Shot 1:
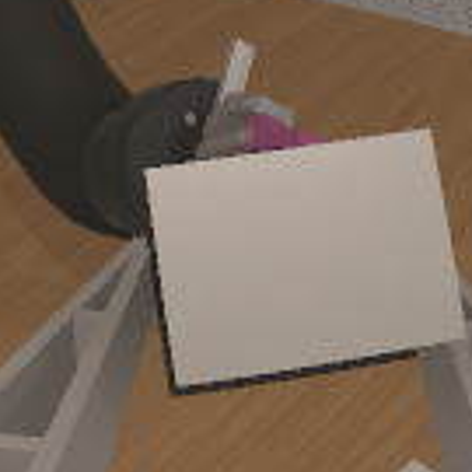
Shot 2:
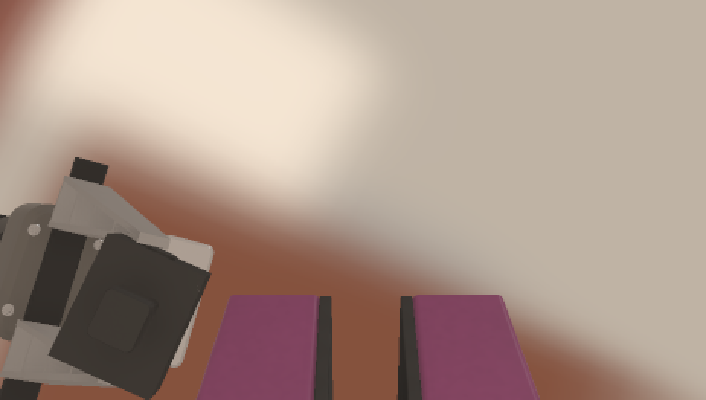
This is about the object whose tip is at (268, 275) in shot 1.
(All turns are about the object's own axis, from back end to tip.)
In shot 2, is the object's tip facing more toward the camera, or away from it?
Toward

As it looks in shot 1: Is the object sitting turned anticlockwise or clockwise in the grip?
Anticlockwise
